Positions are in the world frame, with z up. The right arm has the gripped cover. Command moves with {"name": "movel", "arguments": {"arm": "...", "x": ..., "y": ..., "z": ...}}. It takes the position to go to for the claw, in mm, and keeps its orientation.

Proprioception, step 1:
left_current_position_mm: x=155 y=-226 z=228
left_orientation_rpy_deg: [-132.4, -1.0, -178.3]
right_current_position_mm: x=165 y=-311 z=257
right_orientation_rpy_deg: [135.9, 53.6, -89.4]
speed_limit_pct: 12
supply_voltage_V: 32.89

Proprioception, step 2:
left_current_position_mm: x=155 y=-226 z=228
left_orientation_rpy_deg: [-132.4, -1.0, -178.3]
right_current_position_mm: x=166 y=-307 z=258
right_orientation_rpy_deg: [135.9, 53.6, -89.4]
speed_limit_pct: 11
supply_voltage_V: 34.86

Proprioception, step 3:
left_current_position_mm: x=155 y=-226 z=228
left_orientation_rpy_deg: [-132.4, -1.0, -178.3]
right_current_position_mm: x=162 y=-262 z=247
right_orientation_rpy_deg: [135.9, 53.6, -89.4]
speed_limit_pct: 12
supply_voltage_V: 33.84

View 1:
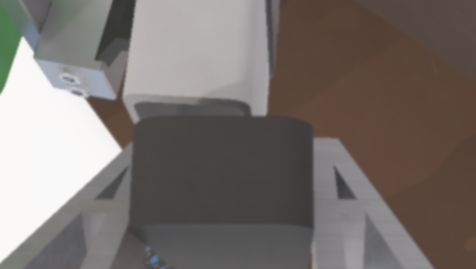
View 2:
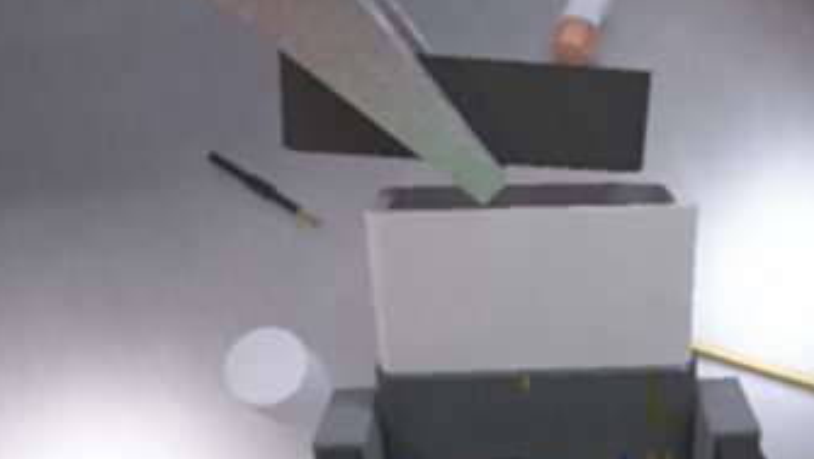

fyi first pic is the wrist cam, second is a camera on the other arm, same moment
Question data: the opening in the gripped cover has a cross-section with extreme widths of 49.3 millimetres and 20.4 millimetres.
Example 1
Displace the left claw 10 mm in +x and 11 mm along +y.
{"name": "movel", "arguments": {"arm": "left", "x": 165, "y": -215, "z": 228}}
